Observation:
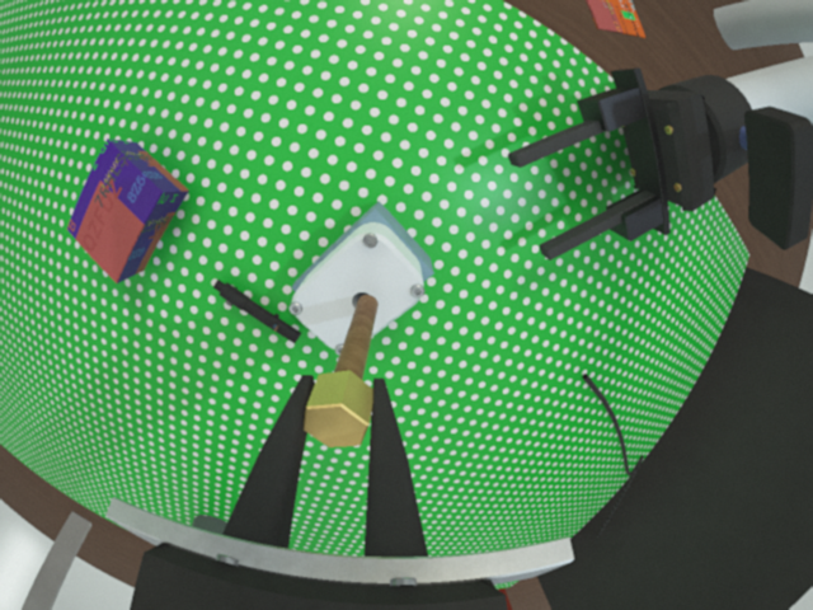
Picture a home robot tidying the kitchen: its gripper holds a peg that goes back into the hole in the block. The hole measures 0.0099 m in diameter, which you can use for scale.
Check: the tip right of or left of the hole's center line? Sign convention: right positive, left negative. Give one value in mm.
3

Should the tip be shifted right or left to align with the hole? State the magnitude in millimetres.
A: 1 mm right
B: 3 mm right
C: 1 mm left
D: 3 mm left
D

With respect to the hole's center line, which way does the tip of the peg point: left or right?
right

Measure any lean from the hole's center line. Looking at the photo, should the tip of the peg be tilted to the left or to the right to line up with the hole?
To the left.

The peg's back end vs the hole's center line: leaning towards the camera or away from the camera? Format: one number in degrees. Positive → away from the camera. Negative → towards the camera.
1
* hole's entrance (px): [362, 302]
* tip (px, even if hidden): [368, 303]
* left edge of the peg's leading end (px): [358, 301]
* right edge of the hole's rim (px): [373, 304]
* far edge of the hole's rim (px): [360, 311]
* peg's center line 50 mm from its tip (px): [348, 374]
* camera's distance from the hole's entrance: 14.9 cm
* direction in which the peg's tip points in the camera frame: [0.06, -0.45, 0.89]
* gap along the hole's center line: 2 mm
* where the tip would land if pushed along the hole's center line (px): [368, 302]
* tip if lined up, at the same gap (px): [362, 303]
